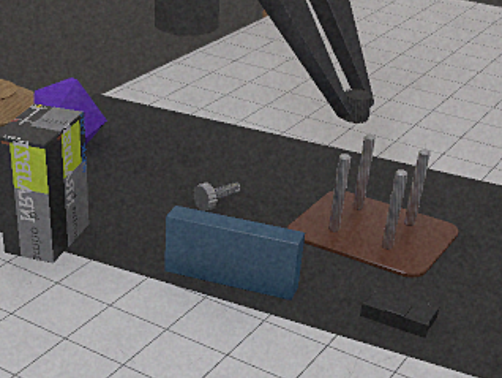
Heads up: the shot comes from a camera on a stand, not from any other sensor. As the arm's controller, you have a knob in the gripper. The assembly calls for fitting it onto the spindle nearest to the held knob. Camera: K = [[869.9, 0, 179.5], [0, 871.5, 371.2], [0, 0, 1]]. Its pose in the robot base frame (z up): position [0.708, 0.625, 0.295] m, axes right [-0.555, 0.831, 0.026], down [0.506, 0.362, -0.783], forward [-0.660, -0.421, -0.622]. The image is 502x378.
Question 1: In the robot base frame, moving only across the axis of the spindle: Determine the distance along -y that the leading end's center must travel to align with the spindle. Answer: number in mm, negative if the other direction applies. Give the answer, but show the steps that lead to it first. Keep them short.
Move right ≈ -2.2 mm, along [-0.37, 0.93, 0.00]
Move farther from the camera ≈ 3.3 mm, along [-0.93, -0.37, 0.00]
y: -2.2 × 0.93 + 3.3 × -0.37 = -3.3 mm
So: 3.3
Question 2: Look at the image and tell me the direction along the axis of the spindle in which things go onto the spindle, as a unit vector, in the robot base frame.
[0.00, 0.00, -1.00]
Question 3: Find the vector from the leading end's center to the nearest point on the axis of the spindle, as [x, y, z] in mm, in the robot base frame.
[-2.3, -3.3, 0.0]
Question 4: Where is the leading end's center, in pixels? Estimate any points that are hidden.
(354, 117)
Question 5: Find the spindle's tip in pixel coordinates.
(345, 155)
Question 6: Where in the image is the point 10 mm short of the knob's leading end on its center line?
(357, 102)
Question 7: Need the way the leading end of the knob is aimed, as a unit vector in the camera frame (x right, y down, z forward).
[-0.03, 0.78, 0.62]
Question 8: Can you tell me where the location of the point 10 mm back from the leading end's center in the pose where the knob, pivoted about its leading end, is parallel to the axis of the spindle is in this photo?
(357, 102)
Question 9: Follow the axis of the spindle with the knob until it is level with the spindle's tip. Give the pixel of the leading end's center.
(348, 158)
